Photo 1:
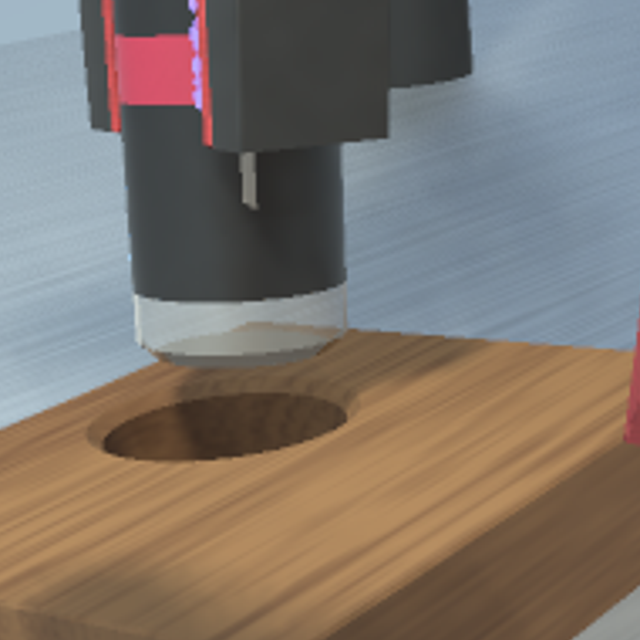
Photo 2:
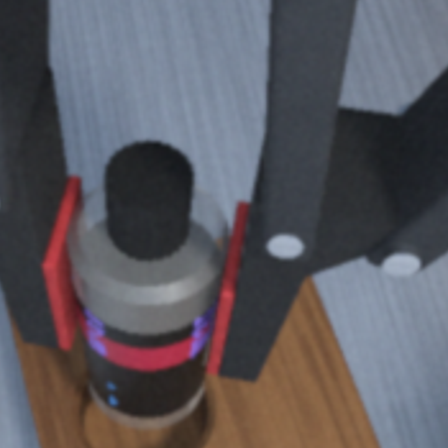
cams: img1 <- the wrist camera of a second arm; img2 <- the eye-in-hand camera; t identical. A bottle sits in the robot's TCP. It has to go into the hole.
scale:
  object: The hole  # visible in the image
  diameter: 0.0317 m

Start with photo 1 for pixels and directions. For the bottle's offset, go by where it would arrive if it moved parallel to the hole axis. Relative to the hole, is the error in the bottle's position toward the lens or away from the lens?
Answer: Away from the lens

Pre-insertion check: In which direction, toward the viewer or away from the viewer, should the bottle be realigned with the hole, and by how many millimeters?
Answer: Toward the viewer, 2 mm

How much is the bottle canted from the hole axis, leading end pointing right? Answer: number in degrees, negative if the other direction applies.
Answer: -3.5

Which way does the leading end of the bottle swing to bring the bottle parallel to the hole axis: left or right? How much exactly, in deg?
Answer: 3.5° right

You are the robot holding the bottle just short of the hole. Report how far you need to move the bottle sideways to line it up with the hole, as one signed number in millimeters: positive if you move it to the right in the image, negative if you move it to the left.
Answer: -4 mm

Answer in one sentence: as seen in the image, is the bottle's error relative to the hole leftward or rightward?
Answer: Its error is rightward.

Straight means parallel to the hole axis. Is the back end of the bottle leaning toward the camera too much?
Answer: No

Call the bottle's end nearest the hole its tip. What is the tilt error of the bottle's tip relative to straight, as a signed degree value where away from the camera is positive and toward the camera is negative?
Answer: -3.1°
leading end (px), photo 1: (243, 348)
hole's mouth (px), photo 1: (222, 416)
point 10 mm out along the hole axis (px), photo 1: (213, 340)
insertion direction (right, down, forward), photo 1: [0.11, 0.93, 0.34]
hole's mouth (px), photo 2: (144, 407)
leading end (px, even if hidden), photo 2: (146, 379)
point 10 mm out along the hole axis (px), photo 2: (144, 392)
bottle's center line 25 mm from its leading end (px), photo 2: (147, 324)
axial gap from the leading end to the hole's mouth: 8 mm
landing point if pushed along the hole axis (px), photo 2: (146, 391)
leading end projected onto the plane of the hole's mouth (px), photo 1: (250, 408)
